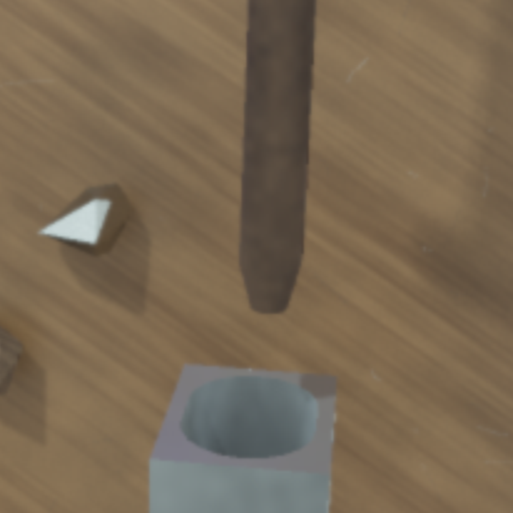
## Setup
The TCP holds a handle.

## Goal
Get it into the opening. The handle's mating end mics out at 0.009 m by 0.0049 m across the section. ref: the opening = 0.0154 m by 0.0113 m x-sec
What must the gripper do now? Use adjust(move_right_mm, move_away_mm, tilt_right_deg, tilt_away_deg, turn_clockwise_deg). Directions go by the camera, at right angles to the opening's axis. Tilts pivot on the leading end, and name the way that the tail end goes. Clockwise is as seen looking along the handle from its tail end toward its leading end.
adjust(-1.2, 1.0, 0, 0, 0)
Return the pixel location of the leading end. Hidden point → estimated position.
[270, 301]
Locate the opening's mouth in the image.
[250, 414]
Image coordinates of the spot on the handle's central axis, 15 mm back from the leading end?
[277, 124]
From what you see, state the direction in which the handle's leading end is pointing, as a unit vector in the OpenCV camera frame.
[-0.03, 0.96, 0.27]
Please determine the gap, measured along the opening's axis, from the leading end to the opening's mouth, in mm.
10.7
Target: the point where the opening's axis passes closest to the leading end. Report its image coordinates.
[255, 296]
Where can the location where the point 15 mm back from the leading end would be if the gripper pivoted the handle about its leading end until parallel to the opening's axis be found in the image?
[277, 124]
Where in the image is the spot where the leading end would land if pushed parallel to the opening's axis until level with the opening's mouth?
[264, 420]
